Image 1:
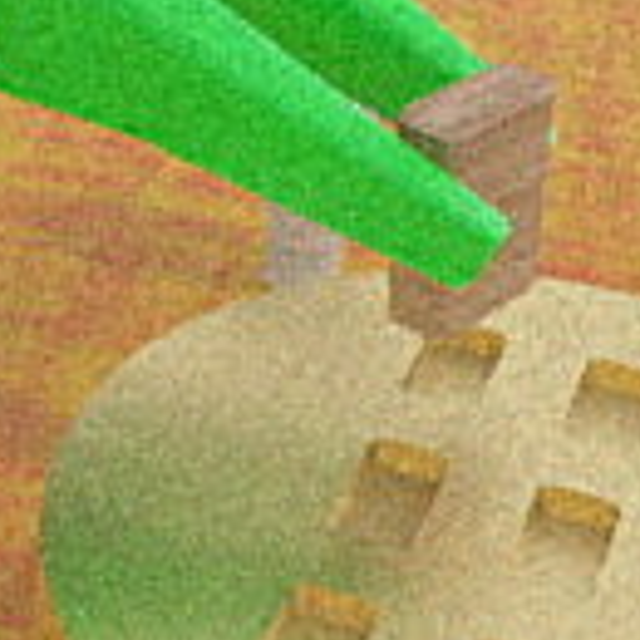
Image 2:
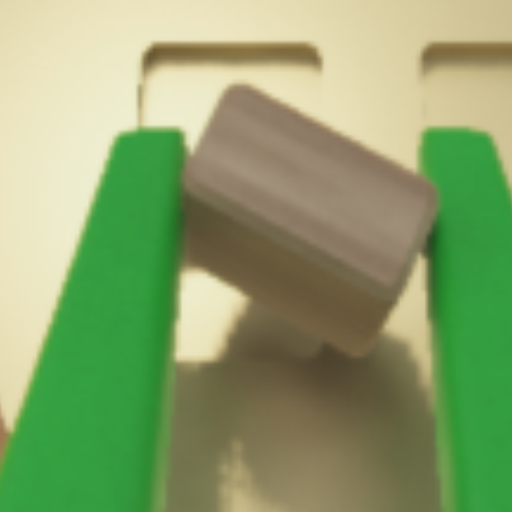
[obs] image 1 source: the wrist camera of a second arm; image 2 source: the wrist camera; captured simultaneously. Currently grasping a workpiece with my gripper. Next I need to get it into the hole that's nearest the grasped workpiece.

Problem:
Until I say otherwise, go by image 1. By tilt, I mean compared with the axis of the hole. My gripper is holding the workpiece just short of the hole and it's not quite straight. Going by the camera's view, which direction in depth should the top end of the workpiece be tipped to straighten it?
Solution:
Away from the camera

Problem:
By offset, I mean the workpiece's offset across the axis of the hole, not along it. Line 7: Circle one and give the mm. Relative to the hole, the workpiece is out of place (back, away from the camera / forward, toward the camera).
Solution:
Forward, toward the camera, 6 mm

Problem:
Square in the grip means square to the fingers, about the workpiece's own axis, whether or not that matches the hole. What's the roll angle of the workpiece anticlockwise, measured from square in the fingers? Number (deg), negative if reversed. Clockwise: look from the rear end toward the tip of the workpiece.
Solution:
-26

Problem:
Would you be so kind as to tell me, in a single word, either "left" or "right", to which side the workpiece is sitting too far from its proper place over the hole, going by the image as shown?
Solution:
left

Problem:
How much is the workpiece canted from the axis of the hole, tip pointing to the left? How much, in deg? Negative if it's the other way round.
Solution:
-6

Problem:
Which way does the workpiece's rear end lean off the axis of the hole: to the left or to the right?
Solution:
left

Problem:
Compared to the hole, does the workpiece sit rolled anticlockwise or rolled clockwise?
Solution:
clockwise

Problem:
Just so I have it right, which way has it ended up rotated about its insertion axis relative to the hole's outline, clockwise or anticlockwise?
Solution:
Clockwise
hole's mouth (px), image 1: (456, 361)
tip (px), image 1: (461, 305)
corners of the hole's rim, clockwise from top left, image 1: (438, 315), (511, 334), (475, 411), (398, 389)
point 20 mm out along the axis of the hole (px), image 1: (485, 218)
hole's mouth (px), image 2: (223, 301)
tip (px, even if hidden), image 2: (291, 260)
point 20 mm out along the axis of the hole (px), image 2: (213, 232)
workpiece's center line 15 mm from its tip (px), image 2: (302, 221)
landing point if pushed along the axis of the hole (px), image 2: (292, 298)
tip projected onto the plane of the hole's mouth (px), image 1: (444, 388)
